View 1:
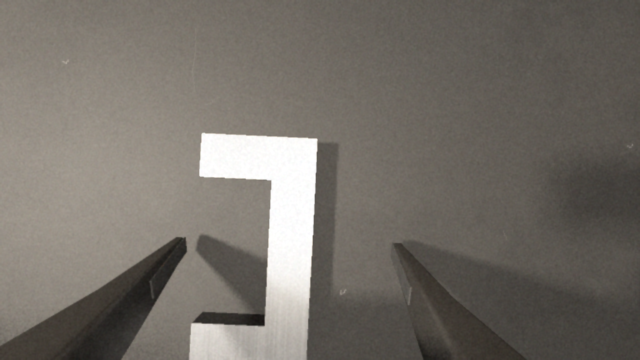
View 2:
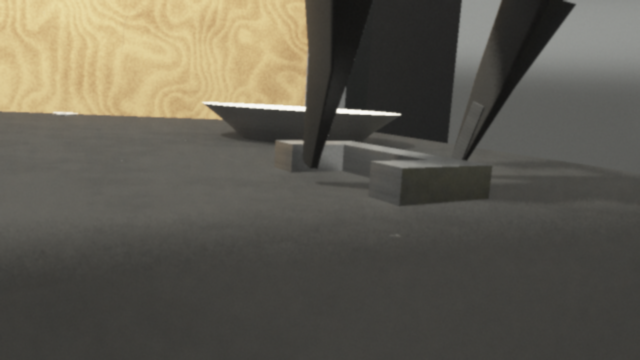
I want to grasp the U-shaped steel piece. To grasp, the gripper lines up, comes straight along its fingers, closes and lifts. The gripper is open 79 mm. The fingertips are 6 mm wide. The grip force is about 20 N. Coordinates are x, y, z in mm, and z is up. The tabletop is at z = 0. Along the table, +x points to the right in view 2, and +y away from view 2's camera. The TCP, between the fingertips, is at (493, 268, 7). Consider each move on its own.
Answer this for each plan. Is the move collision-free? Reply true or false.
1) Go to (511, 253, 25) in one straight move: true
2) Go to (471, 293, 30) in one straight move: true
